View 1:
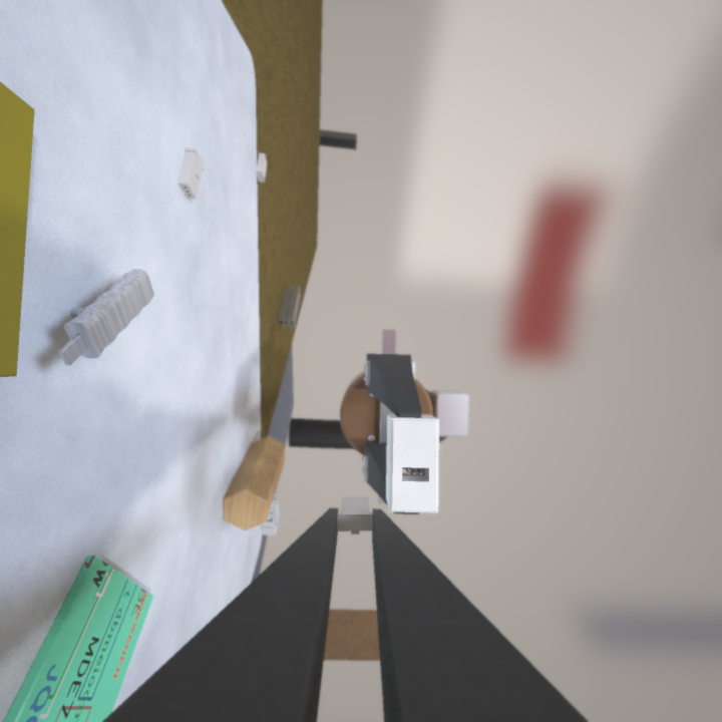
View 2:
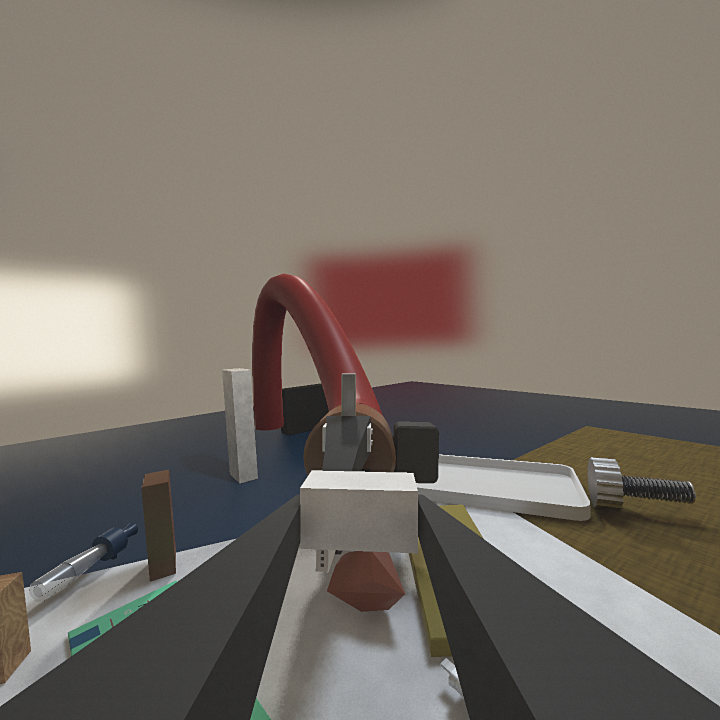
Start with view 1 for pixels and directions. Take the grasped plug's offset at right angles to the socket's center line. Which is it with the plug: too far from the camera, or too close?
Too far from the camera, 4.8 mm.
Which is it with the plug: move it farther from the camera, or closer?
Move it closer to the camera, 4.8 mm.
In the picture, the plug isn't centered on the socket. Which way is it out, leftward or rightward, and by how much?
Leftward, 26.5 mm
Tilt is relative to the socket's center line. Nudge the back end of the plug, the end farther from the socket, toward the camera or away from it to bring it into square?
Away from it
